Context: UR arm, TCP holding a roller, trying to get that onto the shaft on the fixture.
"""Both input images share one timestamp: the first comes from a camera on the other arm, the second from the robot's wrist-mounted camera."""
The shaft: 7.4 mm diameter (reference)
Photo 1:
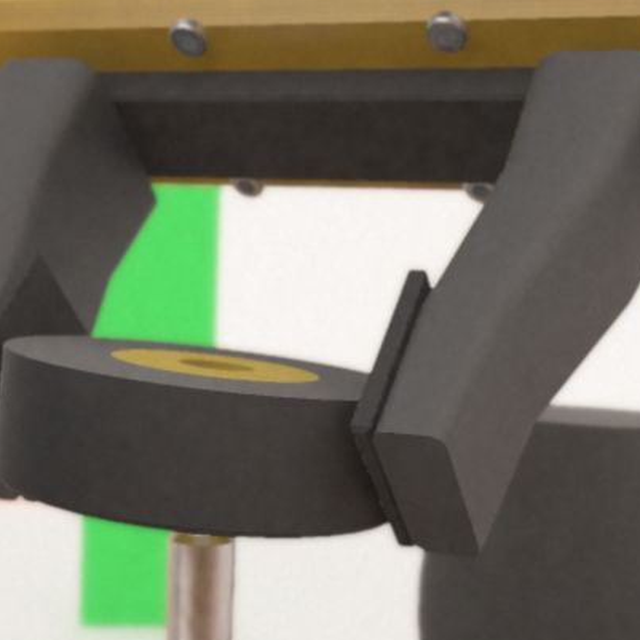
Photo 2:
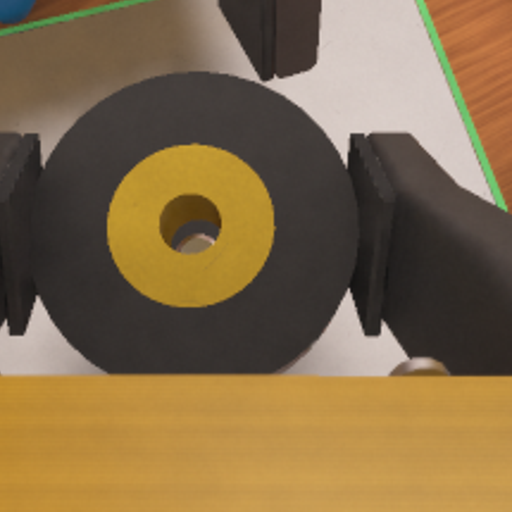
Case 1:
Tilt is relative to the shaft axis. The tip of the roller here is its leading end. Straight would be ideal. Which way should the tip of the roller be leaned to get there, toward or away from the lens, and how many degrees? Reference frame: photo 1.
Toward the lens, 2°
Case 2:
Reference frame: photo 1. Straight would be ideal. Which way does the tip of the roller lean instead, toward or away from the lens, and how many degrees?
Away from the lens, 2°
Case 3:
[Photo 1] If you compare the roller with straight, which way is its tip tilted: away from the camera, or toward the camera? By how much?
Away from the camera, 2 degrees
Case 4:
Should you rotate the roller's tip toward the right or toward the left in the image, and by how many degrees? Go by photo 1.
Toward the right, 5°
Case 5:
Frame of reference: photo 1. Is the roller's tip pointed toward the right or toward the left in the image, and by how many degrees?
Toward the left, 5°
